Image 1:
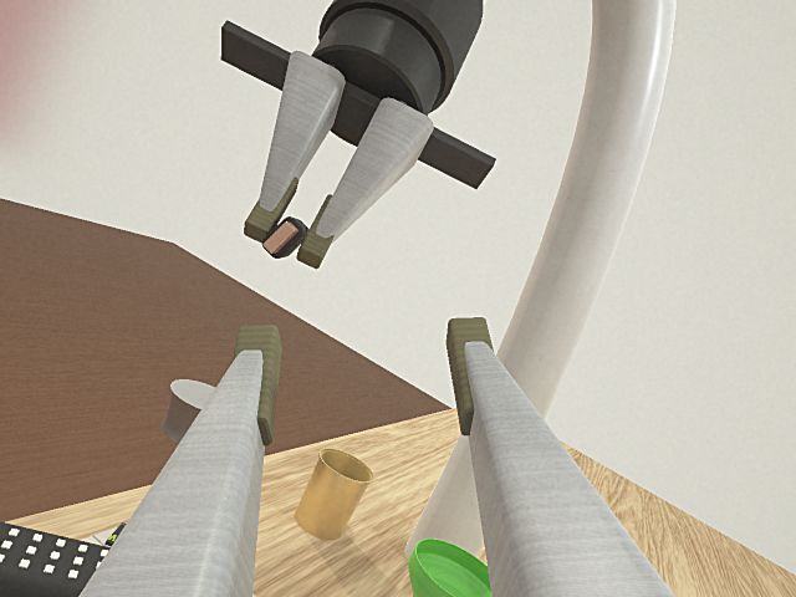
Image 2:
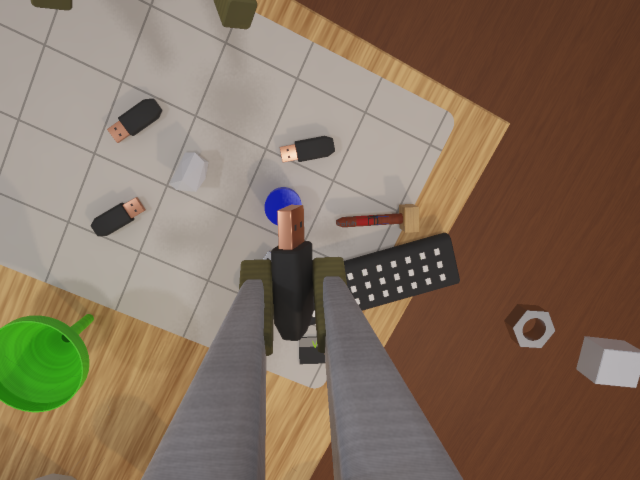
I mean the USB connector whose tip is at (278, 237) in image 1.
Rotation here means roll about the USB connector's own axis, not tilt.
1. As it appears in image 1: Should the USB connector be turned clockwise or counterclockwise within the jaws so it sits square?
Counterclockwise
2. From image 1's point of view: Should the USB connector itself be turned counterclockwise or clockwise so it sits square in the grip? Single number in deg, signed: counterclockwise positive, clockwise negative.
+20
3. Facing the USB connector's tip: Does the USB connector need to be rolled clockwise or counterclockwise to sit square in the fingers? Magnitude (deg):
Counterclockwise, 20°
